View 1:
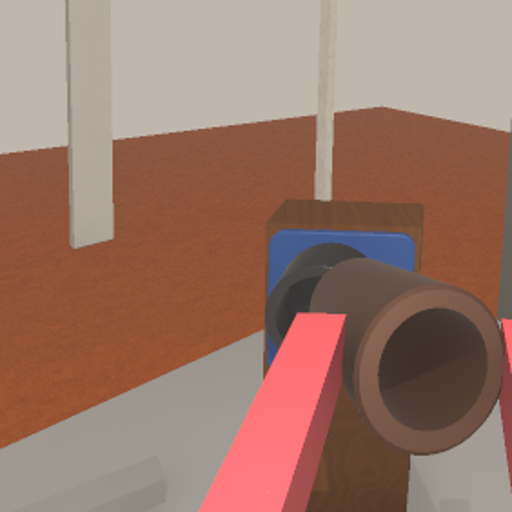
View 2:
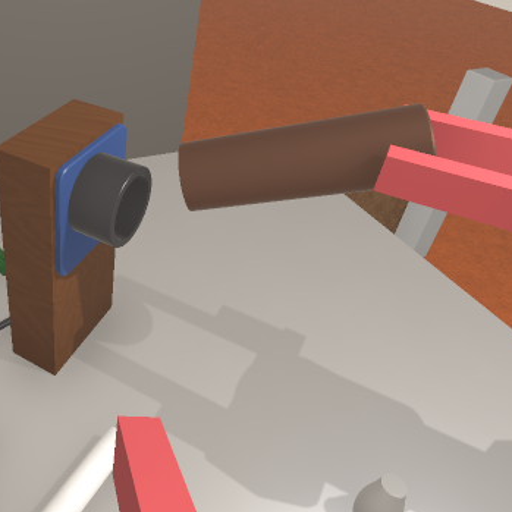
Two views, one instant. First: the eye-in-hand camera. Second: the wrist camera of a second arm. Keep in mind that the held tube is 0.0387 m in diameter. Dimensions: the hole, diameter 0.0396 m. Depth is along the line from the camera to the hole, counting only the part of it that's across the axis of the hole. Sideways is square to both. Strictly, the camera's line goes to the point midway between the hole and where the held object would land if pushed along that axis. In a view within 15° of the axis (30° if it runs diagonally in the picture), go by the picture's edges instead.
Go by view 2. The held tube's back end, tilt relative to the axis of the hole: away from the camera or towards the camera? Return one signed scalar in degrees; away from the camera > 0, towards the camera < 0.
2

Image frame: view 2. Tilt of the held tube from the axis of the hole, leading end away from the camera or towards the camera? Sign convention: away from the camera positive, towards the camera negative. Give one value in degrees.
-2

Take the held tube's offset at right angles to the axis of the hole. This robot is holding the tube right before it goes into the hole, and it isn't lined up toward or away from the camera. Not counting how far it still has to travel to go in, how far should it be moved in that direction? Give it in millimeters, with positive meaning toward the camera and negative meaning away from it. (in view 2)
+6 mm

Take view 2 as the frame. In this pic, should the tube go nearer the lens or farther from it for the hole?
Nearer

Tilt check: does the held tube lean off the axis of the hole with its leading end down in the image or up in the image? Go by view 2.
Down

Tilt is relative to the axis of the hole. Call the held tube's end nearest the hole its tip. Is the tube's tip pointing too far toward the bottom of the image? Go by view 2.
Yes
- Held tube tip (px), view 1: [357, 304]
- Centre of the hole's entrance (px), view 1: [319, 316]
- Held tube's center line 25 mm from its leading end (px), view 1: [367, 313]
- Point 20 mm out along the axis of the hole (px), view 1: [309, 341]
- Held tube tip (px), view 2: [187, 177]
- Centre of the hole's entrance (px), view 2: [132, 207]
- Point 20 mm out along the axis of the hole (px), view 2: [163, 219]
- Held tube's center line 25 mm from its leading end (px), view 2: [232, 170]
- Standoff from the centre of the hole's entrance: 23 mm
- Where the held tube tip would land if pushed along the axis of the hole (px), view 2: [150, 165]
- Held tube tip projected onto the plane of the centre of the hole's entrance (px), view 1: [364, 280]

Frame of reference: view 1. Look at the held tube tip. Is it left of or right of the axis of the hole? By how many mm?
14 mm right

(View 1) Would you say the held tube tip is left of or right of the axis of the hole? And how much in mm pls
14 mm right
